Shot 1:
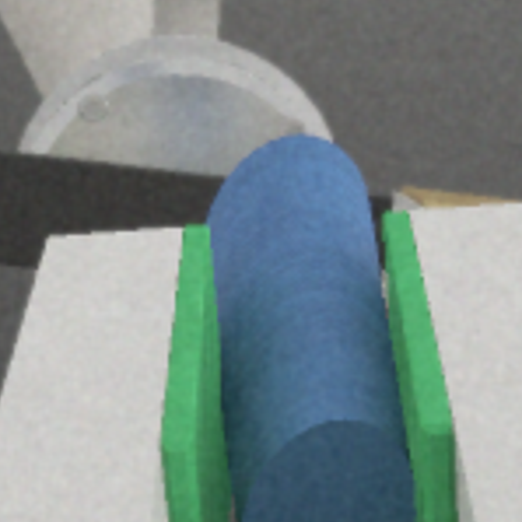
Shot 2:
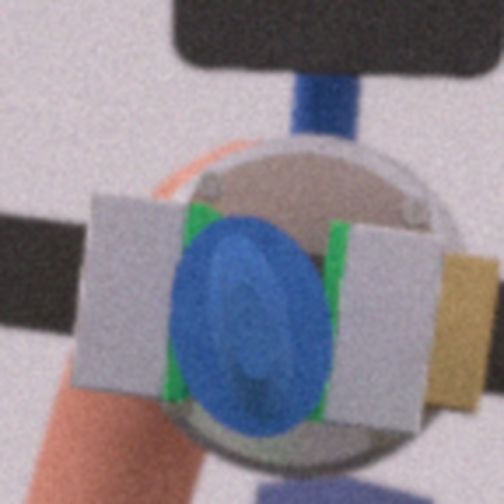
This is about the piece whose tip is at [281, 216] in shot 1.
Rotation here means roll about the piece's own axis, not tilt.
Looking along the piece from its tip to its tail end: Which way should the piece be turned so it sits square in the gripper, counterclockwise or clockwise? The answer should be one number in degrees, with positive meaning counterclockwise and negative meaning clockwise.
-19
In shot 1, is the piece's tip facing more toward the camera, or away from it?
Away
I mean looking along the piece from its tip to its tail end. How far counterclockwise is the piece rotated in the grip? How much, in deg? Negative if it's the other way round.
19
